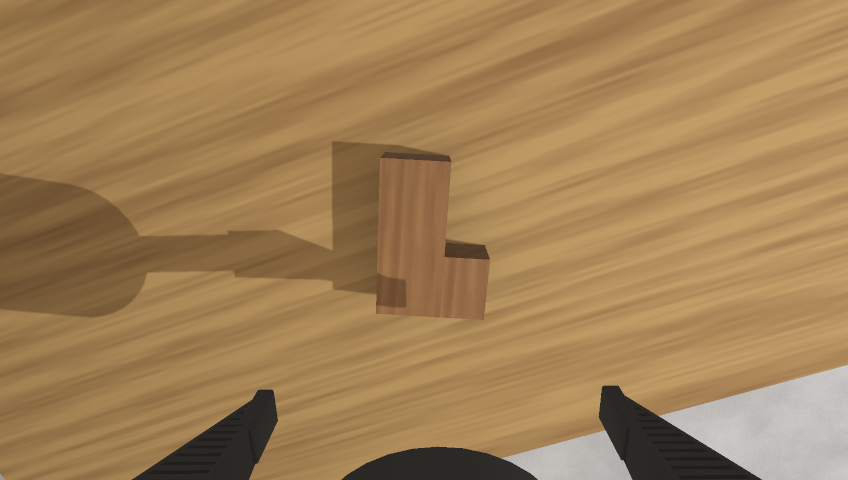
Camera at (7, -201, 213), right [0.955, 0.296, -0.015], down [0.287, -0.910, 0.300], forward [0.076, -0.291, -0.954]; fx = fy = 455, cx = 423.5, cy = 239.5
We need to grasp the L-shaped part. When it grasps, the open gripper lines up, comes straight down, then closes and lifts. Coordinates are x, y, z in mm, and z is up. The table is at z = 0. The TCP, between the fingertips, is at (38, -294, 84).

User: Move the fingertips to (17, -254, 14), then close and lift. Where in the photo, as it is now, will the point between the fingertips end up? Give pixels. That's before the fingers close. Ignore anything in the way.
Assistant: (418, 219)

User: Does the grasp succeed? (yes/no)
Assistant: yes
